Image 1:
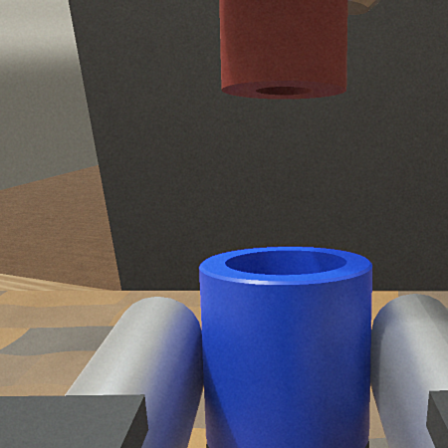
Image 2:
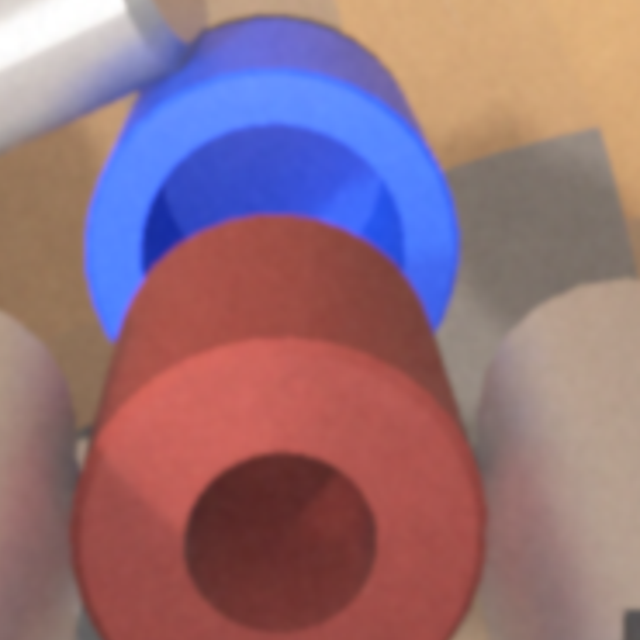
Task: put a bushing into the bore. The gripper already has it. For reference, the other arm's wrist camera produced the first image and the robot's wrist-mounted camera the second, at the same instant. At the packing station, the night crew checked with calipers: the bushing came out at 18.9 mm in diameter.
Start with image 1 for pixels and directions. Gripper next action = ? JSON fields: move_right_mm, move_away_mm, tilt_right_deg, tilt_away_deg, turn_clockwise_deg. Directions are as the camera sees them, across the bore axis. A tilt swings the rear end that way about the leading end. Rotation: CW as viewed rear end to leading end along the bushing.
{"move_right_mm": 0.0, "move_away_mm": -0.1, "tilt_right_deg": 0, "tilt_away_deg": 0, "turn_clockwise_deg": 0}
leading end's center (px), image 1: (284, 91)
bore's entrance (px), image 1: (286, 261)
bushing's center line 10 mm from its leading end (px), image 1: (283, 21)
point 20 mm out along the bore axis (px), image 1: (284, 133)
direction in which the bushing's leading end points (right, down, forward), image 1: [0.00, 0.99, 0.15]
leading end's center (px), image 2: (276, 371)
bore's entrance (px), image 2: (273, 253)
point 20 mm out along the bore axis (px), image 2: (274, 338)
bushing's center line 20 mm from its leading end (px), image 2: (280, 515)
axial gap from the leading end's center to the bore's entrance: 26 mm
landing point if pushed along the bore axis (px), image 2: (274, 253)
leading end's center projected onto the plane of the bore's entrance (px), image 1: (285, 261)

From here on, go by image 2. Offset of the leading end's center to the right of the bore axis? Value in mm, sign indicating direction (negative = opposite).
0
